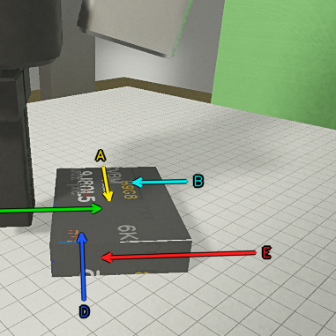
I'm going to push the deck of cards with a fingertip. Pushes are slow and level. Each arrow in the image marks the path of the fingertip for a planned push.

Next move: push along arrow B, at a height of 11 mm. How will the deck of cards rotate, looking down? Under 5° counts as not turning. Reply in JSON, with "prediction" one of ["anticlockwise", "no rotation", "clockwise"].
{"prediction": "anticlockwise"}
